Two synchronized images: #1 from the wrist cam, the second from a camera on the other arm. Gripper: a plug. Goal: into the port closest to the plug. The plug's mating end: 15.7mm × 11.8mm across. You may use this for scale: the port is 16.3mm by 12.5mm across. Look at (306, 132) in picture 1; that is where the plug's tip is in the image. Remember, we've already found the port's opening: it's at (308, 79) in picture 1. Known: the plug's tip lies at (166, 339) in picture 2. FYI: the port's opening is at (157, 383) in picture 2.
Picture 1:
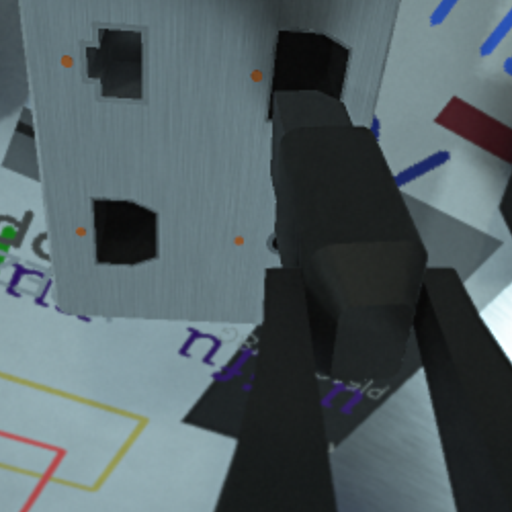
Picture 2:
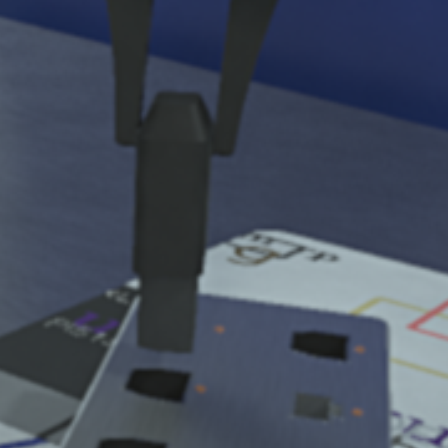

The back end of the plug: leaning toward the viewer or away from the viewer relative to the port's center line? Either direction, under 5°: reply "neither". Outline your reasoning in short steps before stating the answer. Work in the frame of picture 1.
Tip at (306, 132)
50 mm back along its center line: (370, 343)
If it were straight, that would be at (343, 343)
The difference has a component of 4.9 px away from the viewer
At about 5.77 px/mm, that's 4.9 / 5.77 = 0.8 mm
Its back end leans asin(0.8 / 50) = 1° that way, so its tip points toward the viewer
Answer: neither
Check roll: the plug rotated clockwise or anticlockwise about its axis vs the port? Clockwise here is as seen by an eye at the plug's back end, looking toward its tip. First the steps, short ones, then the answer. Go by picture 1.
Across its tip, its midline runs from (271, 133) to (340, 131)
Matched to the port, that would run from (272, 131) to (339, 133)
So it's rolled about 4° anticlockwise
Answer: anticlockwise
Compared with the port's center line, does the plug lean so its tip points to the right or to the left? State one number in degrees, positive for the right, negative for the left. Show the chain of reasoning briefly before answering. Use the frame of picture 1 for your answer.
Tip at (306, 132)
50 mm back along its center line: (370, 343)
If it were straight, that would be at (343, 343)
The difference has a component of 26.3 px to the right
At about 8.55 px/mm, that's 26.3 / 8.55 = 3.1 mm
Its back end leans asin(3.1 / 50) = 4° that way, so its tip points to the left
Answer: -4
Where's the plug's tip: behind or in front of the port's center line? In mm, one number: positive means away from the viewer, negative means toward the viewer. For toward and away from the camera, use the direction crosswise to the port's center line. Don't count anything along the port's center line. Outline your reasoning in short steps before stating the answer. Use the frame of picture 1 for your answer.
Picture 1: tip at (306, 132), port at (308, 79)
Picture 2: tip at (166, 339), port at (157, 383)
Let g be the gap along the axis, d the offset away from picture 1's camera, and s the offset to the right in picture 1
s ≈ -2.1 mm
In picture 1 it looks 8.4 mm out along the axis: 0.44 g + 0.9 d + 0.02 s = 8.4
In picture 2 it looks 9.5 mm out along the axis: 0.92 g + 0.39 d - 0.08 s = 9.5
Solving: g = 7.8 mm, d = 5.6 mm
Answer: 5.6
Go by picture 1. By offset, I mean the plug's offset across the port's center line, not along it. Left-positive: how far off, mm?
2.1 mm
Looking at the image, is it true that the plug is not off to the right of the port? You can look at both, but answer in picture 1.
Yes
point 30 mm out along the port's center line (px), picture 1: (327, 172)
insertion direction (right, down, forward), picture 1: [-0.02, -0.66, 0.75]
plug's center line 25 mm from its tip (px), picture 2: (171, 224)
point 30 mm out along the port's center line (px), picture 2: (172, 246)
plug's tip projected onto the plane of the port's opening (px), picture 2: (162, 372)
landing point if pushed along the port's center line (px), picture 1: (302, 110)
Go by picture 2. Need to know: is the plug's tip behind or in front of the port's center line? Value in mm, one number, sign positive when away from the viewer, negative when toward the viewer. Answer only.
6.0
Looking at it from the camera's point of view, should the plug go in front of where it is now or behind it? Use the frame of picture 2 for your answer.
front
